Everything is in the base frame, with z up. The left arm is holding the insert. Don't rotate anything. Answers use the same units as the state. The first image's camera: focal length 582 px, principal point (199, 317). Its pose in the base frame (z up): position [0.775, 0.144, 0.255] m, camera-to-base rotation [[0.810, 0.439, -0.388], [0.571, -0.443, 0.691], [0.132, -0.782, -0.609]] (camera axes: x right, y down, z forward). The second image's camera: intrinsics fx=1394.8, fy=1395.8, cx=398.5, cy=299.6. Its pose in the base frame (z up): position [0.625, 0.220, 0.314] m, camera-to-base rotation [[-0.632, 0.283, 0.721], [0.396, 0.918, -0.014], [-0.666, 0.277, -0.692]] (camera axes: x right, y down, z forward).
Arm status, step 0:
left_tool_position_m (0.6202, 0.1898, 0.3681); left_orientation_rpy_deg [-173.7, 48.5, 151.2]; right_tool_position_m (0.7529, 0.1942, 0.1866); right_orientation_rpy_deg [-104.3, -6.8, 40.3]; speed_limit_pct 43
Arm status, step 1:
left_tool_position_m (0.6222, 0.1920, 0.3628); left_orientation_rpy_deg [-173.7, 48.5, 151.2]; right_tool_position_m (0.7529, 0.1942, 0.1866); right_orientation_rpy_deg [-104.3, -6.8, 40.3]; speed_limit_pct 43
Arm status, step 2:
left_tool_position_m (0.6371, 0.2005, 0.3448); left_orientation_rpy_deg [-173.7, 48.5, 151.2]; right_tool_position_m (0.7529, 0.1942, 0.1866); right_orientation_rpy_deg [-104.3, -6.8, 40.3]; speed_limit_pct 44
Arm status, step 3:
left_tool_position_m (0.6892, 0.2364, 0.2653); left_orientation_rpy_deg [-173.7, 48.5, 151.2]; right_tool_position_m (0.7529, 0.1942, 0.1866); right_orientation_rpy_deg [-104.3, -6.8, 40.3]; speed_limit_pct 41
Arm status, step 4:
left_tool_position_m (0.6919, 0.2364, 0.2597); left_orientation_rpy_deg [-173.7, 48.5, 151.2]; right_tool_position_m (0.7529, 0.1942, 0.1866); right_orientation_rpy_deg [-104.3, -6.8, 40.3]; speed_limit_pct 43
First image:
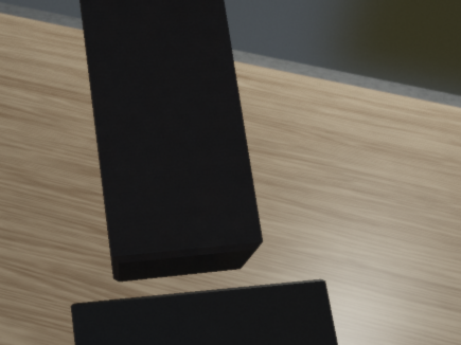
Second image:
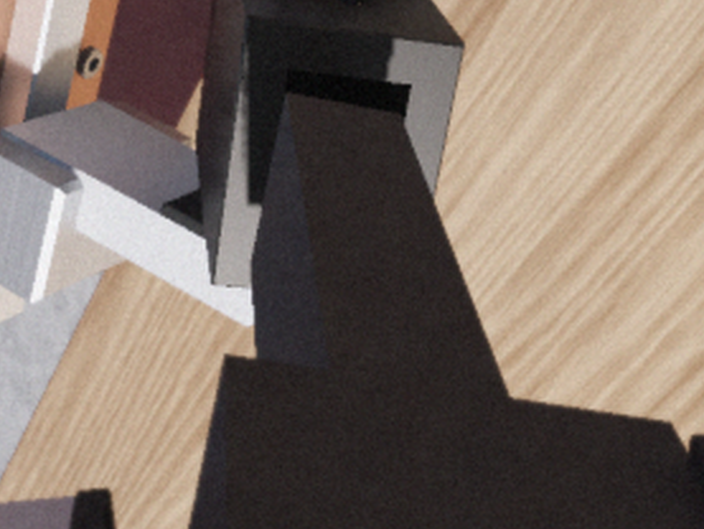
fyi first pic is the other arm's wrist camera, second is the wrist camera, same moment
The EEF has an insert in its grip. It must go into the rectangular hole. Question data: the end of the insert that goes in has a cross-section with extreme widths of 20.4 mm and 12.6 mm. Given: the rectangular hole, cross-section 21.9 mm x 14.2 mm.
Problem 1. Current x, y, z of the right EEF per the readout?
(0.7529, 0.1942, 0.1866)

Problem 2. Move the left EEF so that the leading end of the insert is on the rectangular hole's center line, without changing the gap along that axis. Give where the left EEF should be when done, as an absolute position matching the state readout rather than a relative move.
(0.6909, 0.2372, 0.2581)
